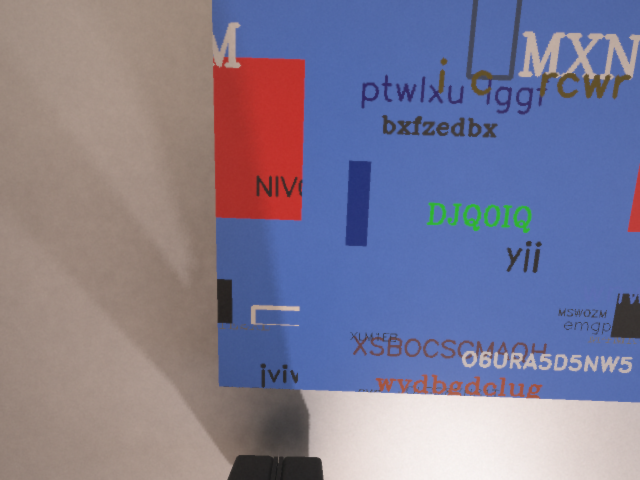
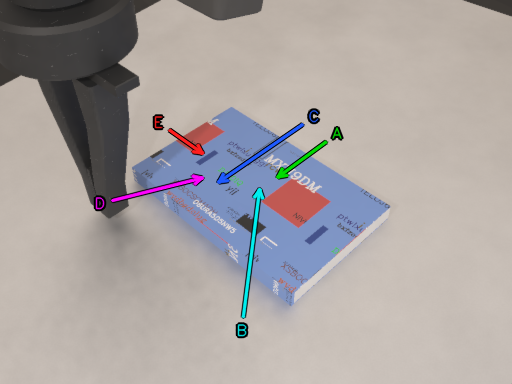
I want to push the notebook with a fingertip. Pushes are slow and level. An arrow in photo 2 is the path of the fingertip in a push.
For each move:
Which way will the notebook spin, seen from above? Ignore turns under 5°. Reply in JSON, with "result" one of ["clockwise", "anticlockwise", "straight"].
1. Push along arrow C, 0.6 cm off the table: {"result": "anticlockwise"}
